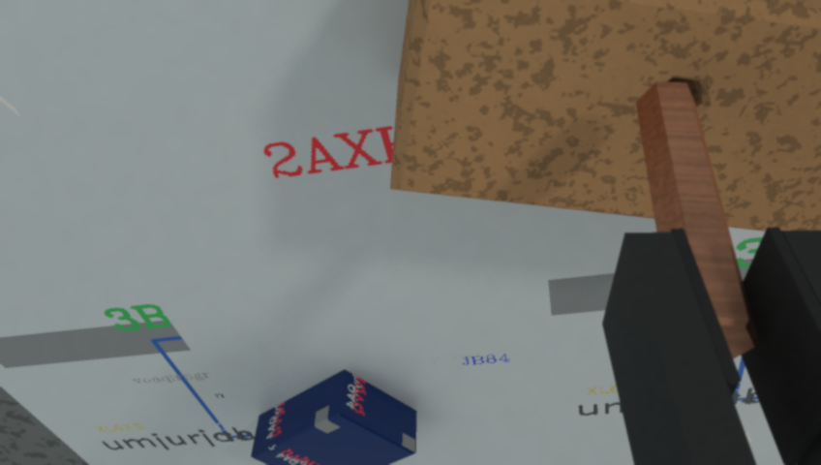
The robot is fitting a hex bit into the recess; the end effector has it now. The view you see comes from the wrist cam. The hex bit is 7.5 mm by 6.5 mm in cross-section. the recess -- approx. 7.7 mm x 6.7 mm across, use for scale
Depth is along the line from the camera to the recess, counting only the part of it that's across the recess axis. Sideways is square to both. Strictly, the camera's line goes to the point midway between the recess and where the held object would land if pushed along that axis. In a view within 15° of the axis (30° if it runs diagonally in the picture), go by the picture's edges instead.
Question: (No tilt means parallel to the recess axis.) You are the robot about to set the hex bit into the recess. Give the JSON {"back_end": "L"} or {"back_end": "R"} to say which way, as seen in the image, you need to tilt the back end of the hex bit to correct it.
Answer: {"back_end": "R"}

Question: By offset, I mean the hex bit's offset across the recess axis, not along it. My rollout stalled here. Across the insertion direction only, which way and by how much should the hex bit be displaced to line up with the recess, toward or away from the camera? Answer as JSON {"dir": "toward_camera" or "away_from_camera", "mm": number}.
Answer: {"dir": "away_from_camera", "mm": 6.8}

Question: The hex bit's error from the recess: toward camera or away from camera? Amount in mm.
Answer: Toward camera, 6.8 mm.

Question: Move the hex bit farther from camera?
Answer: Yes

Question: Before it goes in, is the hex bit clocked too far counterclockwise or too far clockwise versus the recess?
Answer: counterclockwise

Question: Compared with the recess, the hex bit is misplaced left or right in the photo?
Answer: Left

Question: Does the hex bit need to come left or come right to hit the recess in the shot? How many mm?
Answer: Right, 1.5 mm

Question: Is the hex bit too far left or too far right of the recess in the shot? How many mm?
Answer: Left, 1.5 mm
